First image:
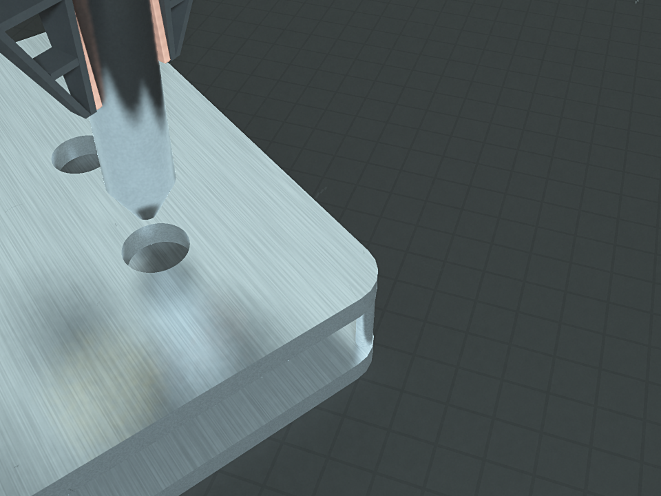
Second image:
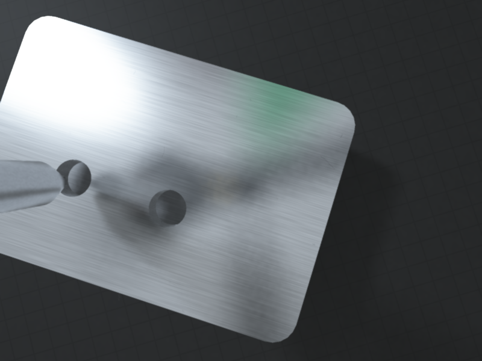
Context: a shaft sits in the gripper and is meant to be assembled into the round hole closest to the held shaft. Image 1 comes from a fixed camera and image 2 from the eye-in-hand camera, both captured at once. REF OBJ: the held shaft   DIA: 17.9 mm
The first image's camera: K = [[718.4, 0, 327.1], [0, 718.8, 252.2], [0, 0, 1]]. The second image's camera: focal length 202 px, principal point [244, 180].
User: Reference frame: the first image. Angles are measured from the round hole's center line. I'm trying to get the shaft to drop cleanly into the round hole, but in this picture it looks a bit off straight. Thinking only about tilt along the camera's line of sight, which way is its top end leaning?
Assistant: Away from the camera

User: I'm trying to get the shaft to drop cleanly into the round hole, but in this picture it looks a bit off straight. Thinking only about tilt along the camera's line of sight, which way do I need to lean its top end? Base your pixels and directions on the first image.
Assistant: Toward the camera

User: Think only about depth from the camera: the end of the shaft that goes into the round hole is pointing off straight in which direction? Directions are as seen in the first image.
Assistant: Toward the camera

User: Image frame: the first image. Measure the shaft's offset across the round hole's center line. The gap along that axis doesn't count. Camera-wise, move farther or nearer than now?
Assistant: Nearer

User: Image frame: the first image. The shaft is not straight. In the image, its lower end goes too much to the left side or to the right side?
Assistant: left

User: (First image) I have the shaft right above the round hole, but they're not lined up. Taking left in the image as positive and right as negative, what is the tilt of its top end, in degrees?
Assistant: -4°

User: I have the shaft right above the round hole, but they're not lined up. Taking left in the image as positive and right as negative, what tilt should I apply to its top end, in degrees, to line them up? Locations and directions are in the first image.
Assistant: 4°
